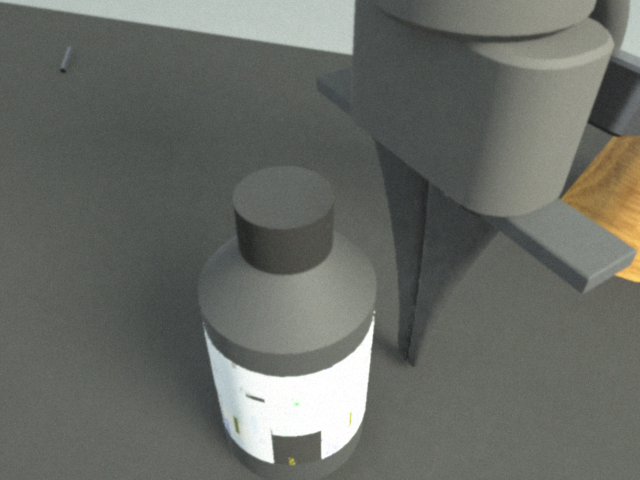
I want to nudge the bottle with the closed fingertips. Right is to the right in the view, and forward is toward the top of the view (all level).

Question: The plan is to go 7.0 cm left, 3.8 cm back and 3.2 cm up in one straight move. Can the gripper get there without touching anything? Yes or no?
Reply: No
